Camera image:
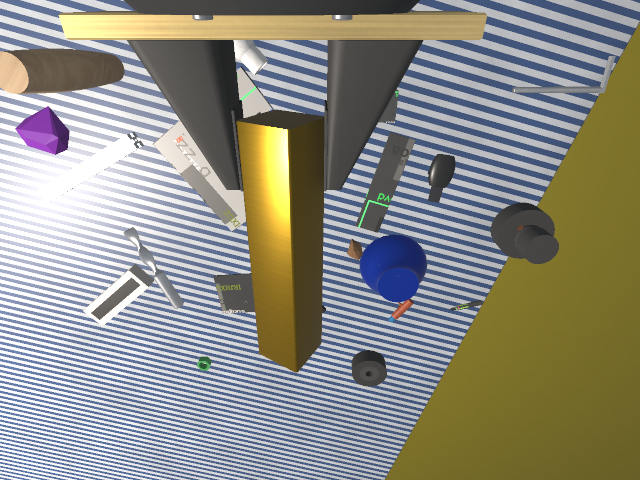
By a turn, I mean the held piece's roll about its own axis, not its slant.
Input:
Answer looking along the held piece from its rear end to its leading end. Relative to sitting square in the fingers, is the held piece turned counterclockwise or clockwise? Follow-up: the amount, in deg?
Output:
32° clockwise

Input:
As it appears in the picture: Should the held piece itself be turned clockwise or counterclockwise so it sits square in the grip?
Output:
Counterclockwise

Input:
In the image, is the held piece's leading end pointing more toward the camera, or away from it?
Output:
Away
